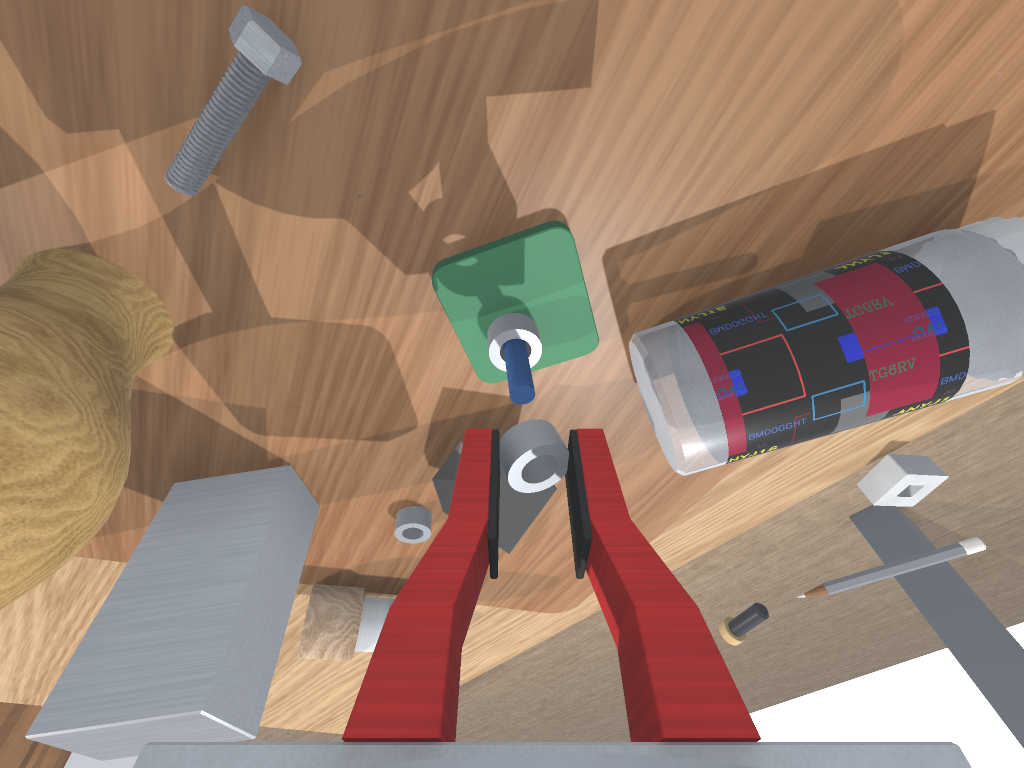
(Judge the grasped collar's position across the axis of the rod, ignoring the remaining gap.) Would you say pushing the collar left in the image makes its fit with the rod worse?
Yes
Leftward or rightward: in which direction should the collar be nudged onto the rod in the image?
Rightward
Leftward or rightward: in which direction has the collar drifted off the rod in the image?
Leftward
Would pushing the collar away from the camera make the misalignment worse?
Yes
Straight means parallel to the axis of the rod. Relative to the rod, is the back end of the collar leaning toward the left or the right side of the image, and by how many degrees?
Toward the right side, 14 degrees
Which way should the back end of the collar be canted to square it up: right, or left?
It should be canted left.
